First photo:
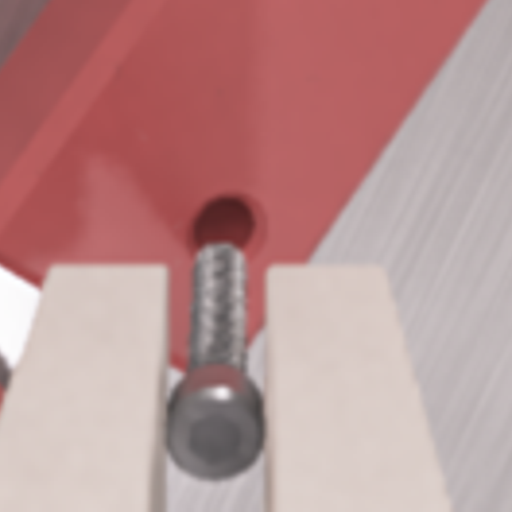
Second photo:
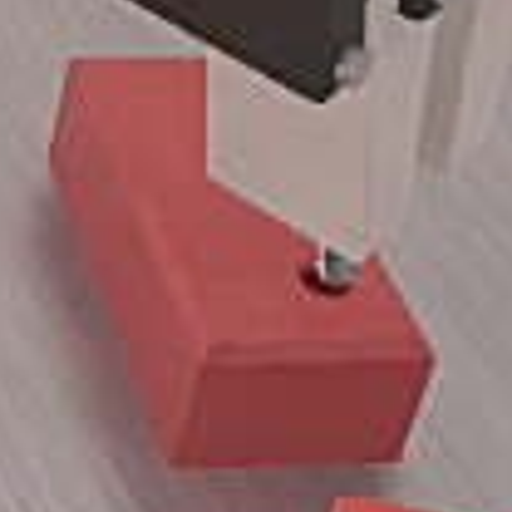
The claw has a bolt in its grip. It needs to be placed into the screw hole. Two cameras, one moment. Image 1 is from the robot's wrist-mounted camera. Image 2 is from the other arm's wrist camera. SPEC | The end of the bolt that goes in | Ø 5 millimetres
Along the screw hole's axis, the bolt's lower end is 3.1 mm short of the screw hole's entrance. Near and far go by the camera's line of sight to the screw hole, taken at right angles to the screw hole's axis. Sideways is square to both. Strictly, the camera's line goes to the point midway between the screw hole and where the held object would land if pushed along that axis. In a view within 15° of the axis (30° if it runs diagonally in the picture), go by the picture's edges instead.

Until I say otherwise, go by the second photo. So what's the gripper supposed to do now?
Tilt the bolt's rear end 6° right and 16° farther from the camera, pivoting on its tip. Move the bolt 0.9 mm left and 2.1 mm farther from the camera. Then guide it straight in.
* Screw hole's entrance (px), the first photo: (227, 232)
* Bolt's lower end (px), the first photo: (220, 267)
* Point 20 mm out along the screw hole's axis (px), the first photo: (294, 341)
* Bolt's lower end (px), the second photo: (337, 270)
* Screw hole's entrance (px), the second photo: (327, 277)
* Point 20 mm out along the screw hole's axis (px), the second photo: (367, 150)
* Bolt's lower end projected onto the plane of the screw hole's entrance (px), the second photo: (331, 289)
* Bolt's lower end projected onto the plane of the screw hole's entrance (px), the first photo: (211, 252)
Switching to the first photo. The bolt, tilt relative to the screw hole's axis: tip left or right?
Right
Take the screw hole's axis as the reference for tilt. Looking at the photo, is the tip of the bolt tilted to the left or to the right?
To the right.
